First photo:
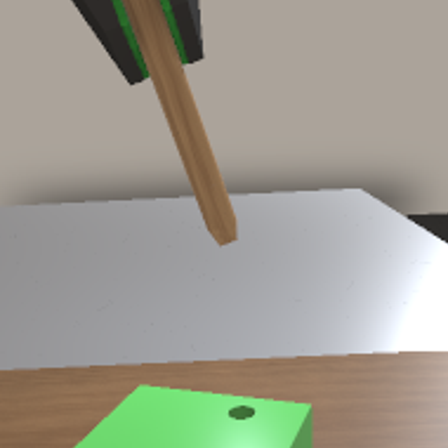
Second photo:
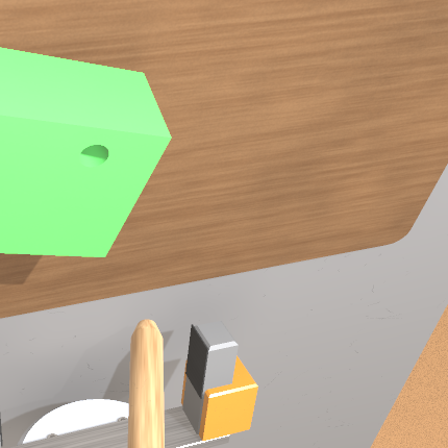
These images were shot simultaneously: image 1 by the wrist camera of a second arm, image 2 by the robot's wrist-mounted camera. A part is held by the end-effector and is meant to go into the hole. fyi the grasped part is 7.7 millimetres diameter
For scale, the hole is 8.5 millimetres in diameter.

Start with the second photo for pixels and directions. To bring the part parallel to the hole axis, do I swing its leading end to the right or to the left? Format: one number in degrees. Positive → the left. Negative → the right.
13

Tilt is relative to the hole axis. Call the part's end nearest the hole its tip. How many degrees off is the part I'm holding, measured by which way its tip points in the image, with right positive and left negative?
13°

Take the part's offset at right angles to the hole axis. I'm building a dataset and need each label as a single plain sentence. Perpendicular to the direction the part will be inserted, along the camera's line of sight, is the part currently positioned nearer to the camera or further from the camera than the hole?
It is positioned further from the camera.

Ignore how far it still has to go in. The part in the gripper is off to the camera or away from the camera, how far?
Away from the camera, 6.5 mm.

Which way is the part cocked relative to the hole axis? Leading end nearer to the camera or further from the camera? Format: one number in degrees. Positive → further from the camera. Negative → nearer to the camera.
16

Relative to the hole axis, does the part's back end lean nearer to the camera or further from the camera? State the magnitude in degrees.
16° nearer

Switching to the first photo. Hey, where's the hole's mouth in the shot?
(241, 412)

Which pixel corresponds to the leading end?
(228, 243)

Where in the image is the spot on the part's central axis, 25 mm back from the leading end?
(189, 135)

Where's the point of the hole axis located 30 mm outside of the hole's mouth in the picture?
(233, 320)

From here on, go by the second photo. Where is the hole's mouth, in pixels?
(94, 156)

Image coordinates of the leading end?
(146, 326)

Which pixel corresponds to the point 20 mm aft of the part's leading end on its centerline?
(146, 390)

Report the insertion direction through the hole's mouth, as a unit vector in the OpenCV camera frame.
[-0.28, -0.78, 0.56]

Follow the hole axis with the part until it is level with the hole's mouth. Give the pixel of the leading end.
(95, 172)

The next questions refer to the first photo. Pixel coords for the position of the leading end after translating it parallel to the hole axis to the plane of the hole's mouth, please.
(243, 423)

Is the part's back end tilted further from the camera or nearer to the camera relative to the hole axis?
Further
